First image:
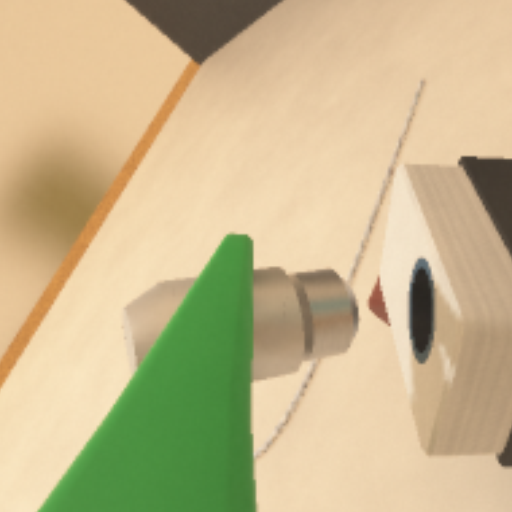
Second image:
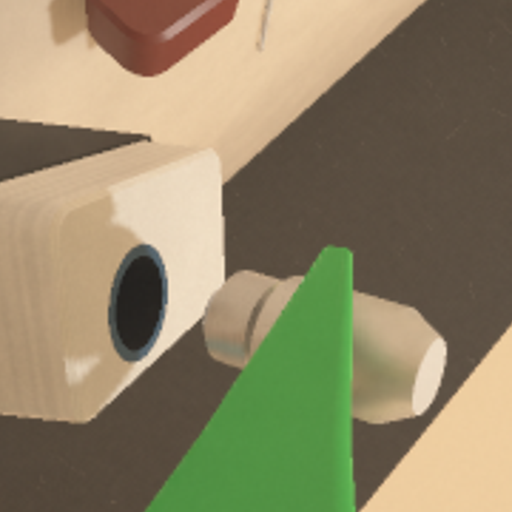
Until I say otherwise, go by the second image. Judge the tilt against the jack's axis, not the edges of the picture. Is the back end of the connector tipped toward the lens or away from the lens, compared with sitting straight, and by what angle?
Toward the lens, 15.3°

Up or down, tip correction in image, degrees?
Down 9.7°
